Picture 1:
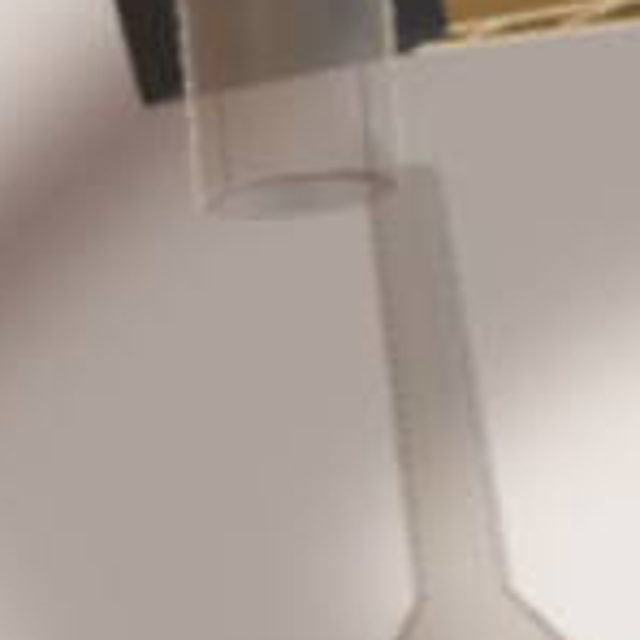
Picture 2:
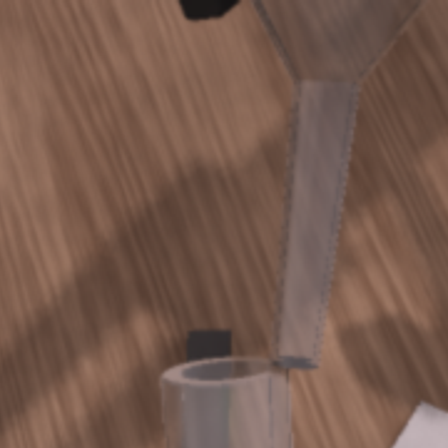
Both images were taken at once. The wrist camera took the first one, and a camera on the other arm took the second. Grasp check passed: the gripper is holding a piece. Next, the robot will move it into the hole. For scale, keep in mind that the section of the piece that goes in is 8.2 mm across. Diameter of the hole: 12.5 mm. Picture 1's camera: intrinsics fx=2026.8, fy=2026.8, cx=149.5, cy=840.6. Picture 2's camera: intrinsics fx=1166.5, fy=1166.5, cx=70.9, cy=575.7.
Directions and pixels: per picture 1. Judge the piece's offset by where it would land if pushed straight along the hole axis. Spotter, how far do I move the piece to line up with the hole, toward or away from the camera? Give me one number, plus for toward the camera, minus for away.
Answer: -4.6 mm
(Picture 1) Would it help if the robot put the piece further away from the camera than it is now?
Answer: Yes
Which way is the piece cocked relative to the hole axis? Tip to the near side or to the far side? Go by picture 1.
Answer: far side
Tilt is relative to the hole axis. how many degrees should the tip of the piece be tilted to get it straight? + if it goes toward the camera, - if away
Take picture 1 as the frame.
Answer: +8°
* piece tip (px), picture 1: (402,180)
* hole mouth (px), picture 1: (300,196)
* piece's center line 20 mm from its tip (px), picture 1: (436,416)
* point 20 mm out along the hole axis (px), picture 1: (319,433)
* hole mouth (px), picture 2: (224,370)
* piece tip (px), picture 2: (294,365)
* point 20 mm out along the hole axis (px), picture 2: (216,219)
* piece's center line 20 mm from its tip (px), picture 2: (312,209)
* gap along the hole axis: 0.6 mm
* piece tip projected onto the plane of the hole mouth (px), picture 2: (294,369)
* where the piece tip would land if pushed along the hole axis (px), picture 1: (401,172)
